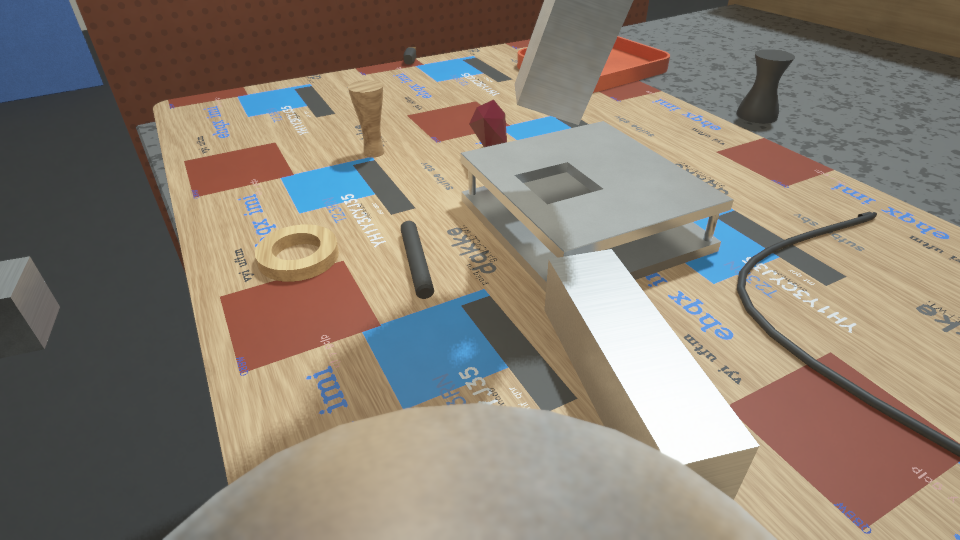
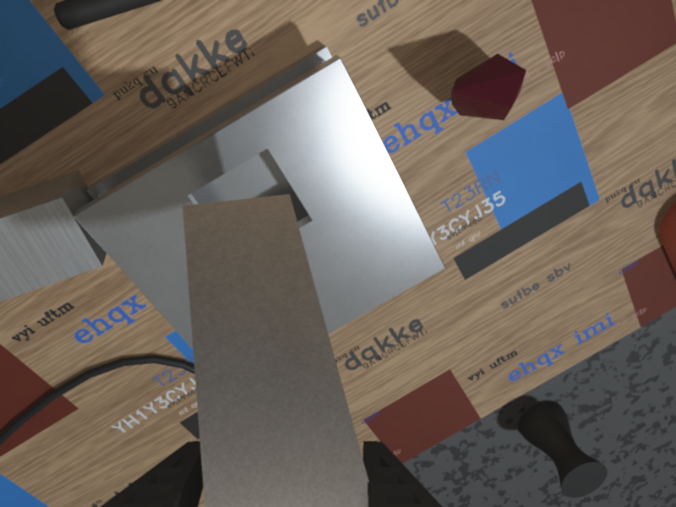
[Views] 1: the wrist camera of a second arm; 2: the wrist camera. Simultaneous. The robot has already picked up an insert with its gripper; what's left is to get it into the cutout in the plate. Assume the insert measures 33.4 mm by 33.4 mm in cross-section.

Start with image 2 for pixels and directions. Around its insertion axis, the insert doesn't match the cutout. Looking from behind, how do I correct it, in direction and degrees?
Counter-clockwise by 27°

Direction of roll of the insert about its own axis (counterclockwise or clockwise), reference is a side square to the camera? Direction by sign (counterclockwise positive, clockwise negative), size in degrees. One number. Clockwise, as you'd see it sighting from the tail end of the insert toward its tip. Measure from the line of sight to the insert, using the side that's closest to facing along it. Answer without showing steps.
-3

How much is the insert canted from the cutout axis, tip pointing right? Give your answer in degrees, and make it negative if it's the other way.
-1

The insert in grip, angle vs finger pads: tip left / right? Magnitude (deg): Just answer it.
13 degrees left

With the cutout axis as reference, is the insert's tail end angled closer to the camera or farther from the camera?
farther

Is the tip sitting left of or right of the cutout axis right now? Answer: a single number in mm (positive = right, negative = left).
-6

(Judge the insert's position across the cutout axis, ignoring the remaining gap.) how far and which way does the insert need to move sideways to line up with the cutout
6 mm right

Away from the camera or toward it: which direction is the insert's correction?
Away from the camera.
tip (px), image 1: (545, 103)
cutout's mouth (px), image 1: (558, 181)
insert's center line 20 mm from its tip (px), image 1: (559, 67)
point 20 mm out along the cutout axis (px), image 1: (560, 150)
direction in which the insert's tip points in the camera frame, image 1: [-0.31, 0.77, 0.55]
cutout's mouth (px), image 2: (252, 208)
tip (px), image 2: (240, 237)
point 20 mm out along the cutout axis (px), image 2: (255, 228)
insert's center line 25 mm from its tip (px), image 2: (250, 294)
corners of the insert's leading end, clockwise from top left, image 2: (182, 205), (289, 194), (289, 265), (195, 277)
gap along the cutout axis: 50 mm
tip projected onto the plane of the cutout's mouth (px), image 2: (234, 185)
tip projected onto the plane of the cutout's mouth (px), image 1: (540, 187)
